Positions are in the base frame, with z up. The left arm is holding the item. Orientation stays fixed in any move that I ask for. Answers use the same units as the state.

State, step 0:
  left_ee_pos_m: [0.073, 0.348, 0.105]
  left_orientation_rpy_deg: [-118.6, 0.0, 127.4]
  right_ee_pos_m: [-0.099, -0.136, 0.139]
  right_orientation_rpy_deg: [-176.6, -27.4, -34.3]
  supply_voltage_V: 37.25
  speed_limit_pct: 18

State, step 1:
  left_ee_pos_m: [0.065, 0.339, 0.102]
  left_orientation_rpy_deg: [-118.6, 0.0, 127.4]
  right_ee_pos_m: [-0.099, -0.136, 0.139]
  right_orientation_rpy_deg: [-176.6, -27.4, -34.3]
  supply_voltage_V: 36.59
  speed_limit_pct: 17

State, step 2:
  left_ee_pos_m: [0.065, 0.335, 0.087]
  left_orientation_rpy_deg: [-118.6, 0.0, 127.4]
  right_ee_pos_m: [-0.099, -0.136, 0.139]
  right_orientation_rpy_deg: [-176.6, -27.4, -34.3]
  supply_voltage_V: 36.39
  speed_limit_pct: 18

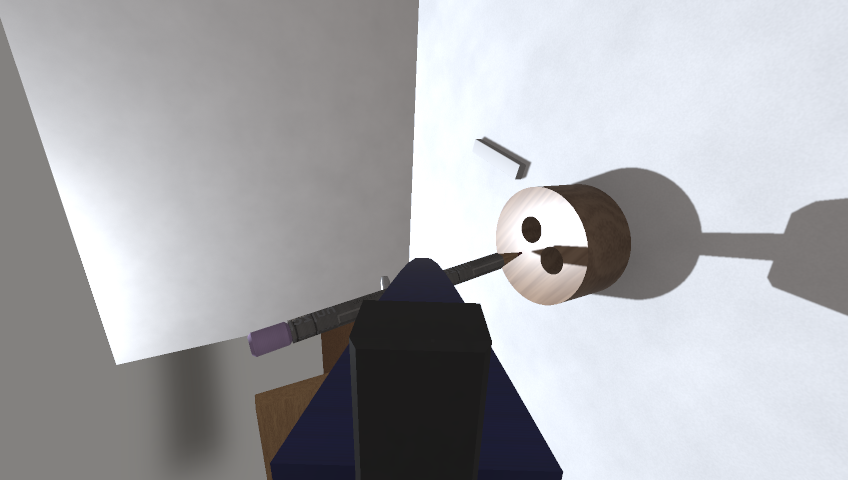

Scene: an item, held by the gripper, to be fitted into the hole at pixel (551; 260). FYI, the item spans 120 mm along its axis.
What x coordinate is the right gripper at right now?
-0.099
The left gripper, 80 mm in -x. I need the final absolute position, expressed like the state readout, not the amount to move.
[-0.015, 0.335, 0.087]
